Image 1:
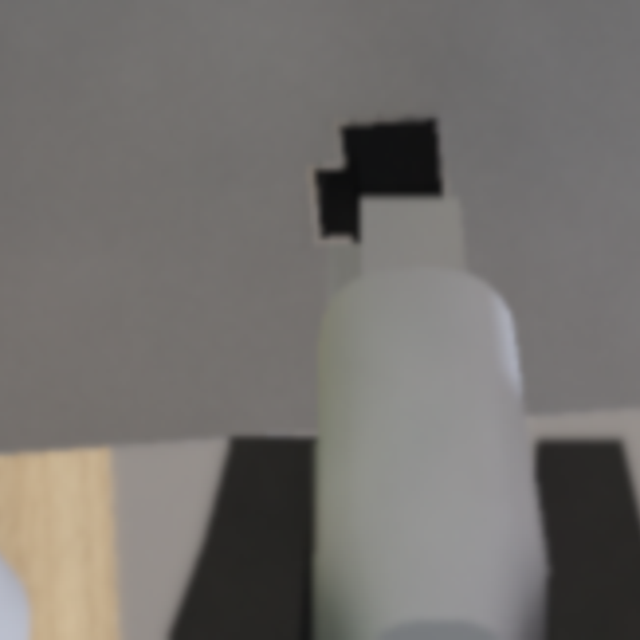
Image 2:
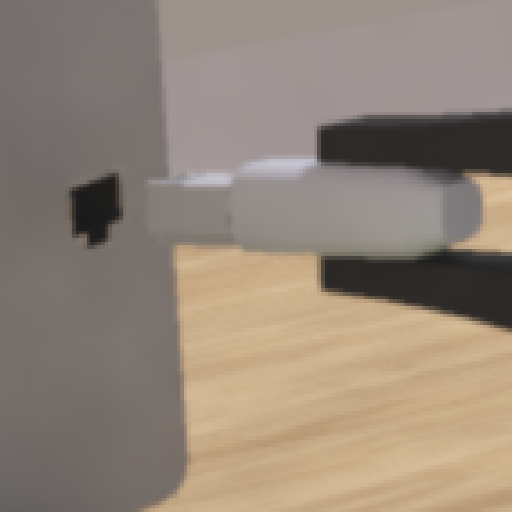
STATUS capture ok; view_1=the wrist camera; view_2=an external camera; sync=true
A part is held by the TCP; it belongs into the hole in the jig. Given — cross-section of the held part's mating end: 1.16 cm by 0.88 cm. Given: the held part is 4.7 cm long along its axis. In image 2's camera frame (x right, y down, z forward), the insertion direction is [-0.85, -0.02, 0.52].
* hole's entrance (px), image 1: (395,198)
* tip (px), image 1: (409,275)
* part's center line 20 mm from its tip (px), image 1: (418,430)
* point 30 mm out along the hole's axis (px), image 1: (387,412)
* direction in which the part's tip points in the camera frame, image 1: [-0.03, -0.23, 0.97]
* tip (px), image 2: (168,202)
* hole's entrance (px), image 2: (95,204)
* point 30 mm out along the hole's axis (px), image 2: (278,218)
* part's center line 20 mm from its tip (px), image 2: (291,205)
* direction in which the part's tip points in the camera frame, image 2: [-0.85, 0.01, 0.52]
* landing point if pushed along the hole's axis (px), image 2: (95,196)
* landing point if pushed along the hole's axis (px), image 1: (411,196)

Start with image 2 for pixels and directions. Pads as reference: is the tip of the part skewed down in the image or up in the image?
down

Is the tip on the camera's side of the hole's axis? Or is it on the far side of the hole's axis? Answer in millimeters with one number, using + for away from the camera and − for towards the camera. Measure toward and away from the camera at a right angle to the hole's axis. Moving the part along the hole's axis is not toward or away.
-0.3

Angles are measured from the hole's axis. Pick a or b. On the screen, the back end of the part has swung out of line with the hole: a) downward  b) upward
b

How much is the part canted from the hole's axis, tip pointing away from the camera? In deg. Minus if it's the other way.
0.5

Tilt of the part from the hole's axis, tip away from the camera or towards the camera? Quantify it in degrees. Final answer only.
0.5° away

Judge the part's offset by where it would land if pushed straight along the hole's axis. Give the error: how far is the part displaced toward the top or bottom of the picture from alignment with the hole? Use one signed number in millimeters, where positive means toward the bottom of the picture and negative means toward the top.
-1.1 mm

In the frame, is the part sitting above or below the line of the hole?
Above

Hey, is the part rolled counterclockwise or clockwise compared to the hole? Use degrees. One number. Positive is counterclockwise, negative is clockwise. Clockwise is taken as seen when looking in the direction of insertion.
-5.0

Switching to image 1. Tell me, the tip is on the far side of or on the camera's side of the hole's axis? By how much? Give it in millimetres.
0.2 mm to the camera's side
